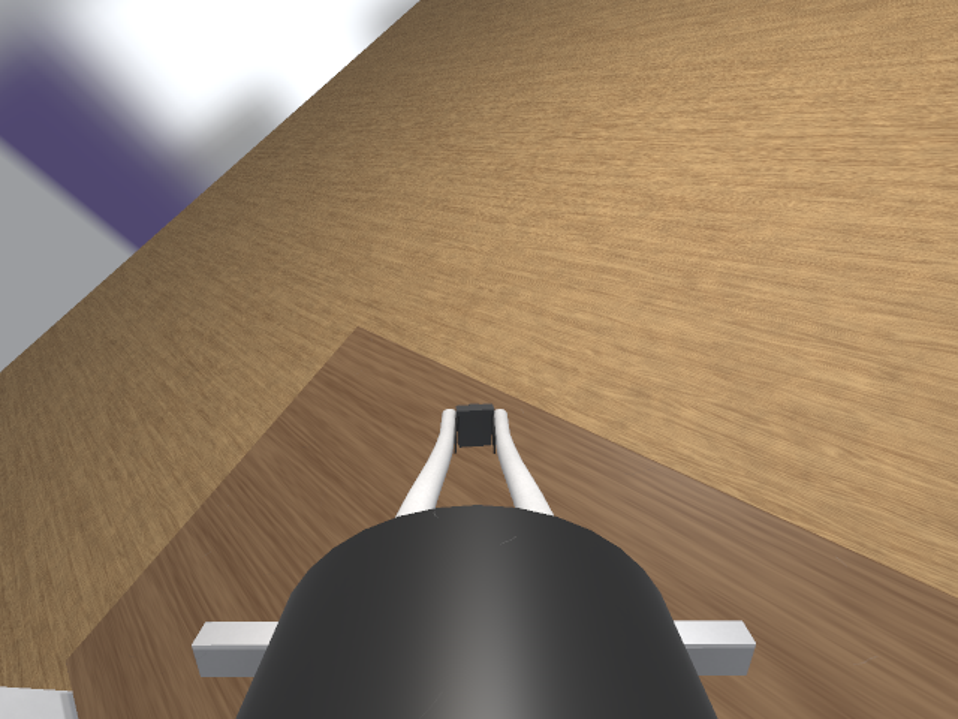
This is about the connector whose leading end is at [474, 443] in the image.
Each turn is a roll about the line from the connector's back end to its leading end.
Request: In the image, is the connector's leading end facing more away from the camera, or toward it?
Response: Away
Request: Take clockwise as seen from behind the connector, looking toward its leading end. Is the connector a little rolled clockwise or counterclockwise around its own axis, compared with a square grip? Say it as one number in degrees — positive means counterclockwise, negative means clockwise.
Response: 8
